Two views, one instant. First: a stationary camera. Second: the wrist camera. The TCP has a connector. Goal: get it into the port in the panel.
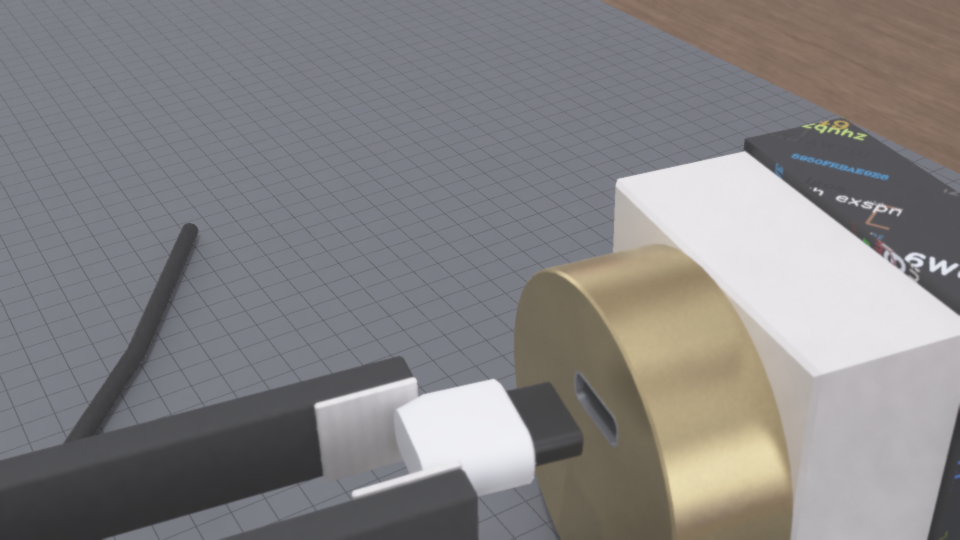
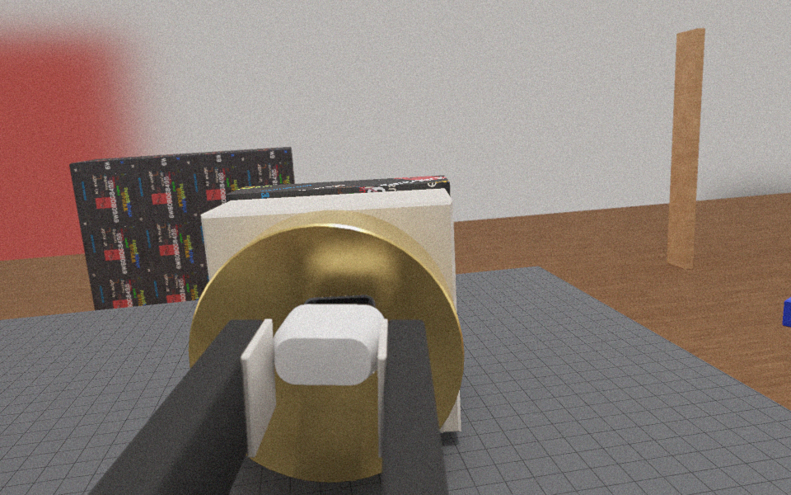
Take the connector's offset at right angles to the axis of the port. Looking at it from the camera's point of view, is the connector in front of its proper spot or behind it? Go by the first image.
front
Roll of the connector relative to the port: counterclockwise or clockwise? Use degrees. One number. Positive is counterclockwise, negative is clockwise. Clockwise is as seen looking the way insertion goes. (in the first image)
-3
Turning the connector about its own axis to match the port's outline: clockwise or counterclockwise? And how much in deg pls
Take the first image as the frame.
3 deg counterclockwise
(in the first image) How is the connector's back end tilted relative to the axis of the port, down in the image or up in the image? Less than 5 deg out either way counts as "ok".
ok
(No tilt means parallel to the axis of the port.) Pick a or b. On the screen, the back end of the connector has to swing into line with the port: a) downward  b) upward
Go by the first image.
a
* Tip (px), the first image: (564, 417)
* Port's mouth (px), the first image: (595, 408)
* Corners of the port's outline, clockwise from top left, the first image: (576, 369), (616, 422), (615, 448), (575, 394)
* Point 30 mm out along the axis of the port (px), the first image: (453, 447)
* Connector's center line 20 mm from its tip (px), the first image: (468, 440)
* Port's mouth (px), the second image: (339, 309)
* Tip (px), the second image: (341, 315)
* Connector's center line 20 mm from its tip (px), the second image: (330, 341)
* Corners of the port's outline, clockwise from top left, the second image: (305, 300), (372, 296), (374, 319), (307, 323)
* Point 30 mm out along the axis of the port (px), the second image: (326, 353)
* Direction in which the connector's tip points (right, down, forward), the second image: [0.03, -0.18, 0.98]
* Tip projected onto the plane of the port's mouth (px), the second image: (344, 306)
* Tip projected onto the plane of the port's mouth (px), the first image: (598, 408)
